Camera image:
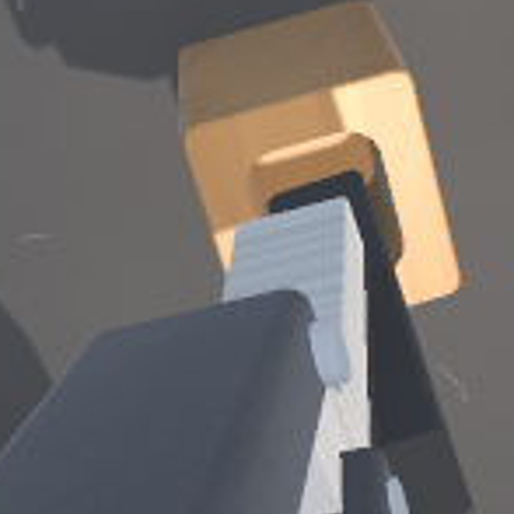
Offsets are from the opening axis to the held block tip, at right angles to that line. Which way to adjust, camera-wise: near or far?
Far.

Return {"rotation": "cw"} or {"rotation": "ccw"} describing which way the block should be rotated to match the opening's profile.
{"rotation": "cw"}

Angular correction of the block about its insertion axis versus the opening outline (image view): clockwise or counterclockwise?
clockwise

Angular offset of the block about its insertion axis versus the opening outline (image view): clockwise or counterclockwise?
counterclockwise
